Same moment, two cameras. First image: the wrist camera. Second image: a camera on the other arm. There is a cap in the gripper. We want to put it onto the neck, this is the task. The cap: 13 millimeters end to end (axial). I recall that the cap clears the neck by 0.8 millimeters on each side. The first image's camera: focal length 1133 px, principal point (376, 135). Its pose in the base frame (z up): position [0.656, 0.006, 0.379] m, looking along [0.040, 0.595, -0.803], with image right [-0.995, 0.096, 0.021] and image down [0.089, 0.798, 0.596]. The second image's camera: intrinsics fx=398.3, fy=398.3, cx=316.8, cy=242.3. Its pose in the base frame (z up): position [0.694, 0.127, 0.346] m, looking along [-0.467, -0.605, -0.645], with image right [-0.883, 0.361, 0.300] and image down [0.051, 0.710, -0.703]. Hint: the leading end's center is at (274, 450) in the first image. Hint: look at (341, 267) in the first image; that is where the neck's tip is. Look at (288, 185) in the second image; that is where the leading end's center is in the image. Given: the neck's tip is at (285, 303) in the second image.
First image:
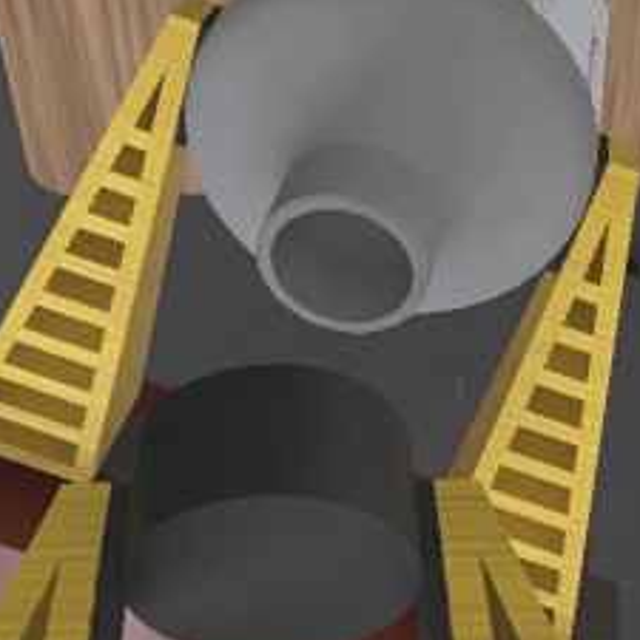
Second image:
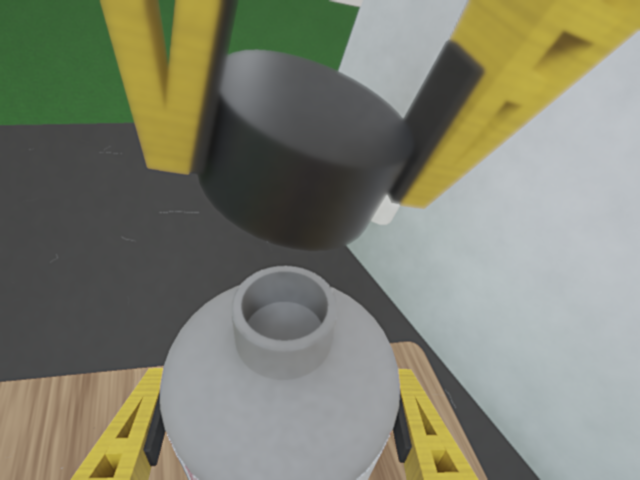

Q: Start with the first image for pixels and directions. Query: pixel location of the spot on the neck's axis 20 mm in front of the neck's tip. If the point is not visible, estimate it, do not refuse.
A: (291, 405)
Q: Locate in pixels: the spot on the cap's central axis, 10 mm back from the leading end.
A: (273, 553)
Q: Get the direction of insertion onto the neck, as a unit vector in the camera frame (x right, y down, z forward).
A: [0.20, -0.54, 0.82]
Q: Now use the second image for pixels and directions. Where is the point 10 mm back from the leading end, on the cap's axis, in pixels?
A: (312, 122)
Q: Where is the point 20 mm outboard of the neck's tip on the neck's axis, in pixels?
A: (287, 218)
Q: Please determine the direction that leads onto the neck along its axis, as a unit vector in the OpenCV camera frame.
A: [-0.07, 0.73, 0.68]
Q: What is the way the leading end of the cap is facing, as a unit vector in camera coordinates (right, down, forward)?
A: [-0.34, 0.67, 0.66]
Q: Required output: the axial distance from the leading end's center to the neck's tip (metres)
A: 0.0256 m
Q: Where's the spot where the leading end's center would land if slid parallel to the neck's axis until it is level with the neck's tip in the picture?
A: (285, 302)
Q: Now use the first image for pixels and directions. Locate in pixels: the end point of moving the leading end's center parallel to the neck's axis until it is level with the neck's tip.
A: (341, 266)
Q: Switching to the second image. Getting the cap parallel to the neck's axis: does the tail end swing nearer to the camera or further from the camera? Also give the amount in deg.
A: further, 1°
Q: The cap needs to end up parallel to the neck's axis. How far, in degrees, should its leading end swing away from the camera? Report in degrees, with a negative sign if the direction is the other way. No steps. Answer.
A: -1
